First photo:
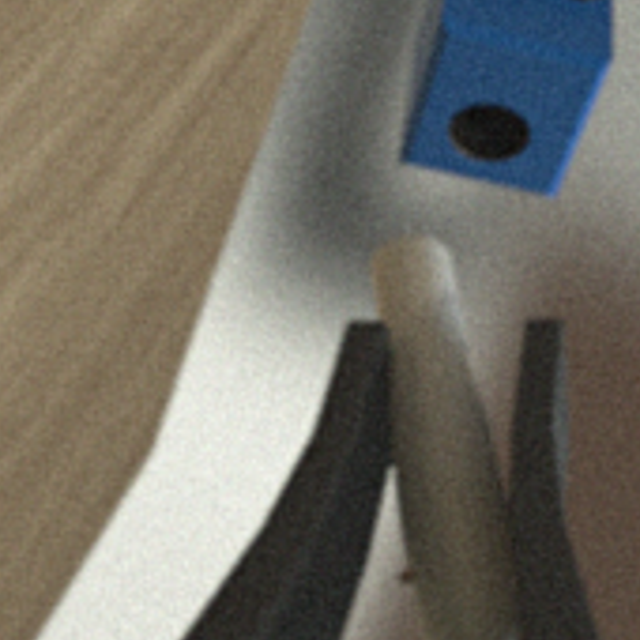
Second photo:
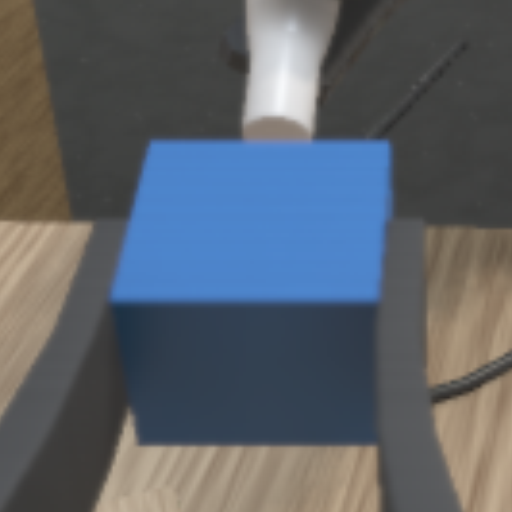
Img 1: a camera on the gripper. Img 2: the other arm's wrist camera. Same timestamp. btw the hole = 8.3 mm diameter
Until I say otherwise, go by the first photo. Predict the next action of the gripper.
Tilt the gripped part's tail end 14° left, pivoting on its tip. Shift the gripped part 6.5 mm right and 0.6 mm farther from the camera. Then push it straight in.
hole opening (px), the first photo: (489, 133)
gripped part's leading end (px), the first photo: (409, 259)
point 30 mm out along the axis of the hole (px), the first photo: (467, 356)
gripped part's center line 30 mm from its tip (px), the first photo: (456, 529)
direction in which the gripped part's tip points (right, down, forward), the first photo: [-0.23, -0.74, 0.63]
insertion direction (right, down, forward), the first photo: [0.00, -0.72, 0.69]
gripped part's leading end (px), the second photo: (276, 136)
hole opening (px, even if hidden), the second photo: (254, 212)
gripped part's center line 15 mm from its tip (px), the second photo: (289, 31)
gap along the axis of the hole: 19.4 mm
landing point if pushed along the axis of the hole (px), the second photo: (256, 262)
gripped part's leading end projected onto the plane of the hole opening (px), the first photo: (428, 121)

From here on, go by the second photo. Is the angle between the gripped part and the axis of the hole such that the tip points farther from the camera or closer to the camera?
farther

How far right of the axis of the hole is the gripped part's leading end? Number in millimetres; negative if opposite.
1.0

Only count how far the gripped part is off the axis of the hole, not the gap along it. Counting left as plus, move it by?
1.0 mm
